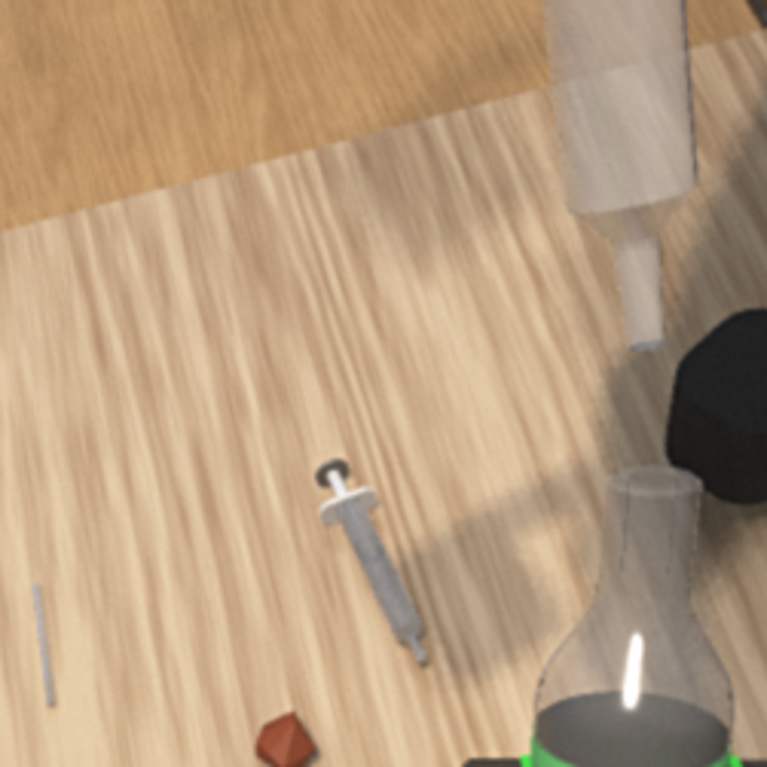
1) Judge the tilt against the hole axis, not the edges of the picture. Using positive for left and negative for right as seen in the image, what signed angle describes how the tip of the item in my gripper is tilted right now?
-10°
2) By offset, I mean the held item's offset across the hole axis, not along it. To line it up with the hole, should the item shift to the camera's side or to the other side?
the other side
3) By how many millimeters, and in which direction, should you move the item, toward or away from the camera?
3.2 mm away from the camera
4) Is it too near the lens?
Yes
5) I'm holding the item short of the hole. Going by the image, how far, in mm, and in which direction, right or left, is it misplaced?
1.5 mm, left
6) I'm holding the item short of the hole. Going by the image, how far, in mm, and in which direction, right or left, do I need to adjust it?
1.5 mm, right
